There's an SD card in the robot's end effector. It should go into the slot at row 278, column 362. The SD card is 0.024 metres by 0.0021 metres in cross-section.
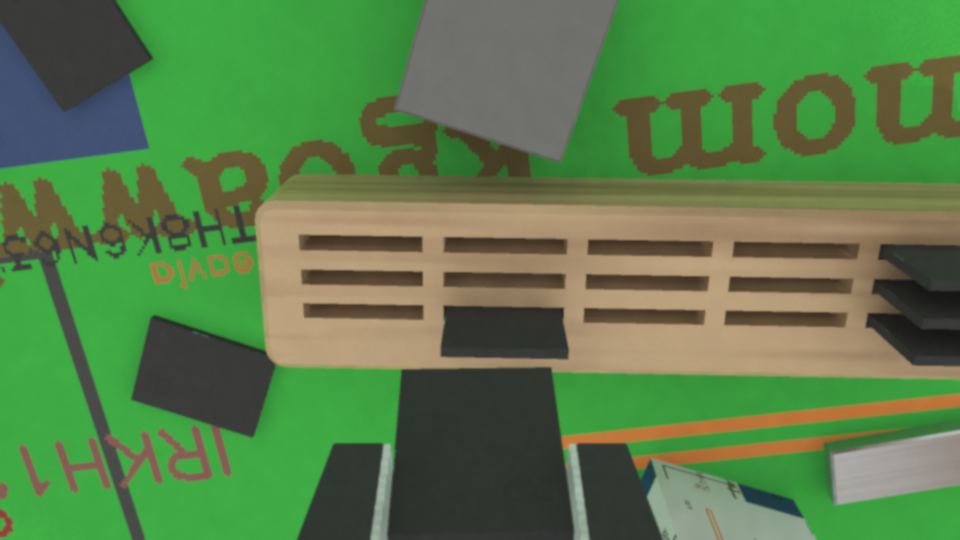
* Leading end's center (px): (476, 372)
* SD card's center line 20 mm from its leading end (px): (479, 467)
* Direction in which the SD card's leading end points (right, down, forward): [-0.02, -0.57, 0.82]
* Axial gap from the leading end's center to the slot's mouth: 39 mm
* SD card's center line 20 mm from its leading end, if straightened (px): (473, 437)
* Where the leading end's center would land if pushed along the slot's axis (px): (480, 285)

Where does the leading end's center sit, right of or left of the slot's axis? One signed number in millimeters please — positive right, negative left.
24

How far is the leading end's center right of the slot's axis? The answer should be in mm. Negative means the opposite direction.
24

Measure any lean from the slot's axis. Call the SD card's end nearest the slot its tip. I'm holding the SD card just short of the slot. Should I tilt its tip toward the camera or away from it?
Away from the camera.

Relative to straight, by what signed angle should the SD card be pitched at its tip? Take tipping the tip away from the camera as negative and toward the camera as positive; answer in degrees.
-14°

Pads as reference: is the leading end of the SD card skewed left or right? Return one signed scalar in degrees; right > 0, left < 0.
-1

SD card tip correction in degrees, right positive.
6

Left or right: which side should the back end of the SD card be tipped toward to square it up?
Left
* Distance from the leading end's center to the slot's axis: 25 mm
